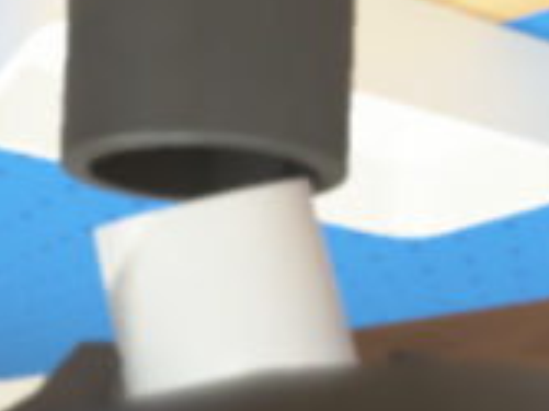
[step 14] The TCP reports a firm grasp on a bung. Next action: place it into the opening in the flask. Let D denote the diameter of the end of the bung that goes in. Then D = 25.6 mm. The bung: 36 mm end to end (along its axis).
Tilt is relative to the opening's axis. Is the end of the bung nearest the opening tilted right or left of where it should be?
left

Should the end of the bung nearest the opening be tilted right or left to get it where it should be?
right

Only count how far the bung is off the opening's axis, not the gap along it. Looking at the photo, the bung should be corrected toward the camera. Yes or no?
No

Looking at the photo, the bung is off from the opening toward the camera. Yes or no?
Yes

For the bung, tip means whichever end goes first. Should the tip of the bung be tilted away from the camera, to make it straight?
Yes

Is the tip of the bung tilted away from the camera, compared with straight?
No

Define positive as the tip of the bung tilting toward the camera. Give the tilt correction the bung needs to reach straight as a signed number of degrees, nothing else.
-9
